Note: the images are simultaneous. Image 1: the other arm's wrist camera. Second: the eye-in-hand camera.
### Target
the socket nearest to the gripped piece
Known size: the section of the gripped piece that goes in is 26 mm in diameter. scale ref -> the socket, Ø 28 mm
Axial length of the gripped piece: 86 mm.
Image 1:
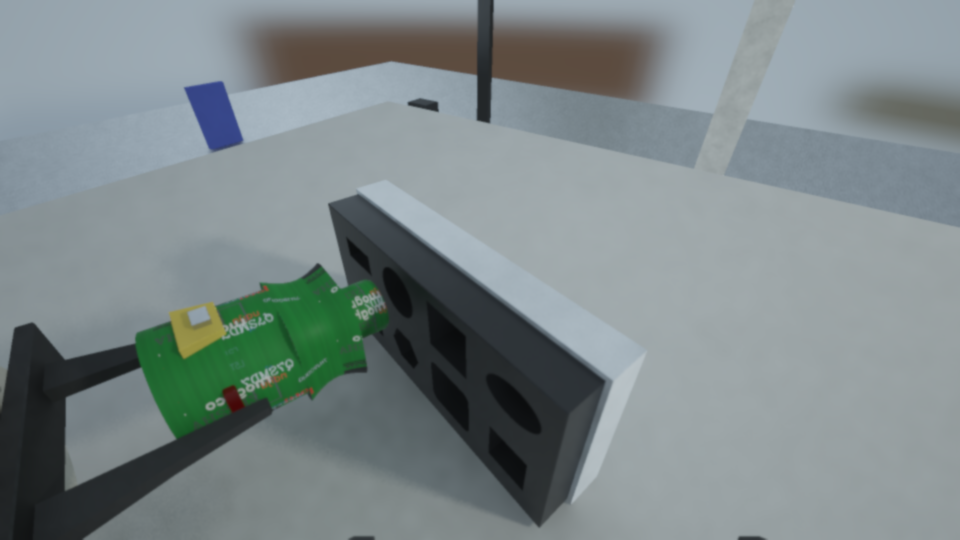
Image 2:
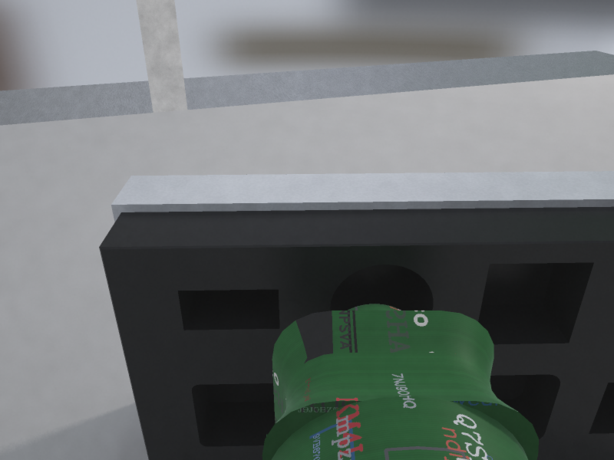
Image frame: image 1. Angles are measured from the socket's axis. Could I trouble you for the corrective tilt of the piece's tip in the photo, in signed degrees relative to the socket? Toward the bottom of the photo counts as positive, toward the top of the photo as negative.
-3°
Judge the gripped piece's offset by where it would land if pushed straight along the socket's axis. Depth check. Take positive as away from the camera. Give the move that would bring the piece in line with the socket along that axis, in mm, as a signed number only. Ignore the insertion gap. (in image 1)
-5.2
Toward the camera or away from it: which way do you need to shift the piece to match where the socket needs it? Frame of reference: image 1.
Toward
